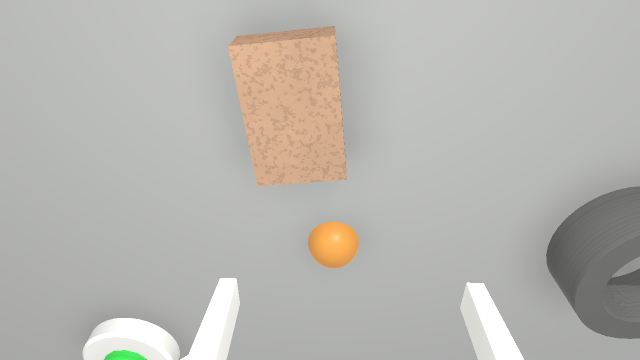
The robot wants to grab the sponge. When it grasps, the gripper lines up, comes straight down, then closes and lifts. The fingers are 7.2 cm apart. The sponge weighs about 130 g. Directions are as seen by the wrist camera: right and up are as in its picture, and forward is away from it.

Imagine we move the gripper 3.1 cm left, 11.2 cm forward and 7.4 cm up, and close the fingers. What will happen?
The fingers miss it, and close on air.

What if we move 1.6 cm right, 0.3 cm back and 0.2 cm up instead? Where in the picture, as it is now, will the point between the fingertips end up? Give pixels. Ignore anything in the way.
(401, 290)

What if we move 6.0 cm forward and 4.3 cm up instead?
(340, 166)

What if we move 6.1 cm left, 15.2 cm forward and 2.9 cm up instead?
(245, 191)
